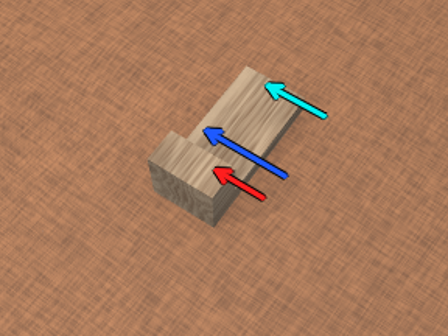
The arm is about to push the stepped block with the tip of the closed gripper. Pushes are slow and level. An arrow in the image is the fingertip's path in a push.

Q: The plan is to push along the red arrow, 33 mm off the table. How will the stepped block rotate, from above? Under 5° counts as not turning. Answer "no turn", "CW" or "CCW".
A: CW
